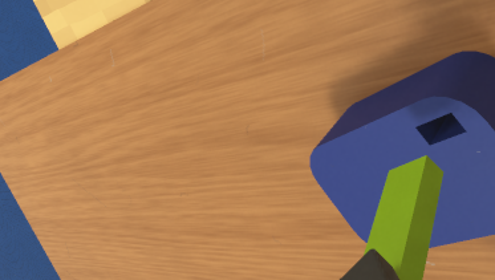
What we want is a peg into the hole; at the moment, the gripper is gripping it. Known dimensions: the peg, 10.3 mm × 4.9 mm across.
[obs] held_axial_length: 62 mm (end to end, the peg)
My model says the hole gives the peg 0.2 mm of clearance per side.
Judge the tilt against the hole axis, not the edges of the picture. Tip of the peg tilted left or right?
Left
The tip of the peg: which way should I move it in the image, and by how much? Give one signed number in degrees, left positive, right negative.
-10.9°
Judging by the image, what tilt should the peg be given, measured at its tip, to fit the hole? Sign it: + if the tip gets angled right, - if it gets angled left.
10.9°
